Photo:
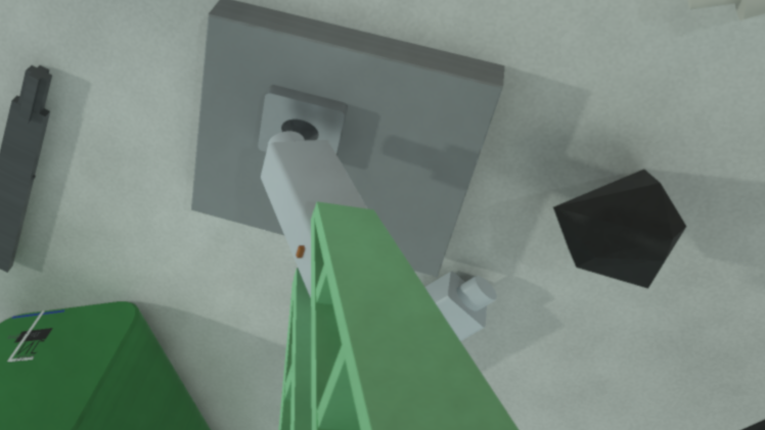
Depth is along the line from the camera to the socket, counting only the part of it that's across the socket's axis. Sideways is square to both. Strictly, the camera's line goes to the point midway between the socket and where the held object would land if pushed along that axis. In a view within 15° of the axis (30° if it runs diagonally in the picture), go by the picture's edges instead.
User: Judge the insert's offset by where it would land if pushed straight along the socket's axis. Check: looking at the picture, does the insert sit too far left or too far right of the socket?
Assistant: Too far left
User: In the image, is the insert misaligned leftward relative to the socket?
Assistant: Yes
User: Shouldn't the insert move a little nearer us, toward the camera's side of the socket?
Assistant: No
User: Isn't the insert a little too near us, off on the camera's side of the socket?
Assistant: Yes
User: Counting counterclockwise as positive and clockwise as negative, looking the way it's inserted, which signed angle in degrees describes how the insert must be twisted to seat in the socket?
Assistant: 4°
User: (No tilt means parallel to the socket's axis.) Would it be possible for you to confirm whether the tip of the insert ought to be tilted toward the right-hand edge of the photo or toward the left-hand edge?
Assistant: It ought to be tilted toward the right-hand edge.
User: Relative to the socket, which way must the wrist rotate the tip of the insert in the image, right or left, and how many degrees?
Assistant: Right, 33 degrees
